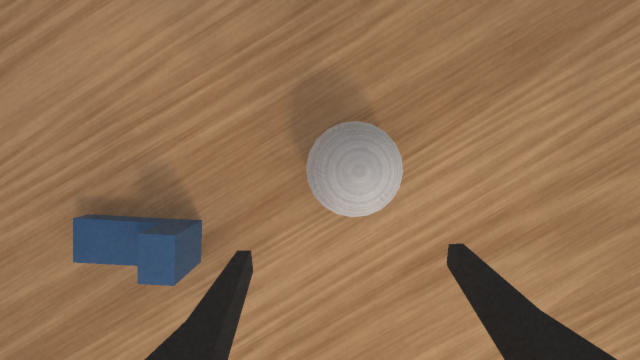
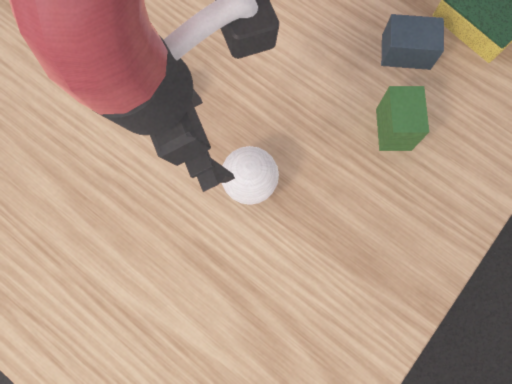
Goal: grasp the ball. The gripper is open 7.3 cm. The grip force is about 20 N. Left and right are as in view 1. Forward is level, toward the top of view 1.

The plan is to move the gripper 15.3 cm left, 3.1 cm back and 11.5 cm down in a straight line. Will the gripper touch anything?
Yes
